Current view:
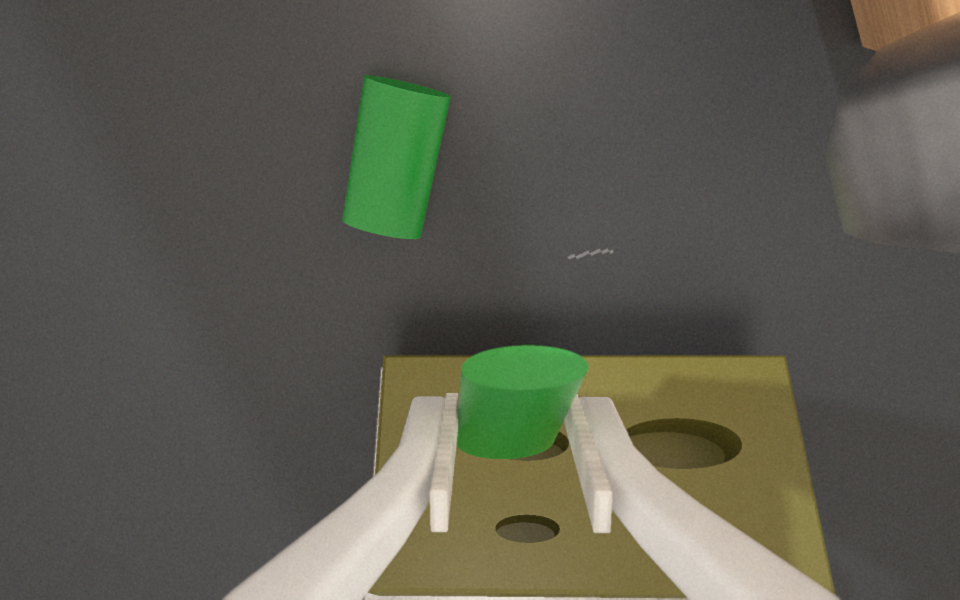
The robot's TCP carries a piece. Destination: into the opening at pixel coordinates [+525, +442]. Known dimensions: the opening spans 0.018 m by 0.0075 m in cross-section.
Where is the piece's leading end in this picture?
[505, 440]
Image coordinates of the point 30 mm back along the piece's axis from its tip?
[525, 368]
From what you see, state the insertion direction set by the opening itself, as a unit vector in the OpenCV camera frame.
[0.02, 0.44, 0.90]
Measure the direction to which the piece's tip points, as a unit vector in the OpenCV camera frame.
[-0.05, 0.50, 0.86]
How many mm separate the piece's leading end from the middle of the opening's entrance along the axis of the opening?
Can't tell exactly when looking along the axis: about 18 to 34 mm. A look from the side would help.
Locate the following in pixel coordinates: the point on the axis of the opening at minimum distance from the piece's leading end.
[532, 408]
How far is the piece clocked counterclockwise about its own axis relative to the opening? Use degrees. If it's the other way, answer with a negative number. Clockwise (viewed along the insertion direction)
3
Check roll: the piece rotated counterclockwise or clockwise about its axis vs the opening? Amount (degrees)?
counterclockwise, 3°
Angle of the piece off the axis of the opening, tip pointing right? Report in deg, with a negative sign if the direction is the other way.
-4
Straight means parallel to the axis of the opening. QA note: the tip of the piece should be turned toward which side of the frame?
Right
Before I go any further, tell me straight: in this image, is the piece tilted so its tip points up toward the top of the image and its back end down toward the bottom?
No
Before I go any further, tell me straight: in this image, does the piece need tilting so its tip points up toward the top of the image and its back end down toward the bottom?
Yes
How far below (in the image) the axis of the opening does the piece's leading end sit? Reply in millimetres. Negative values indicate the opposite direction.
5.6
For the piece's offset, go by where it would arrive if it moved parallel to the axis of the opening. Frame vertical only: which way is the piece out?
Toward the bottom
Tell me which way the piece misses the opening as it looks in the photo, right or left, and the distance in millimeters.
Left, 4.8 millimeters
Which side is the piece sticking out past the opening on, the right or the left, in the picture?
left
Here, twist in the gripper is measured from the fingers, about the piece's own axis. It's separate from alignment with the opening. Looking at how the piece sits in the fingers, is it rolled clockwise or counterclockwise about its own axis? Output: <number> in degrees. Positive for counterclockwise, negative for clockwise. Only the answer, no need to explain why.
4
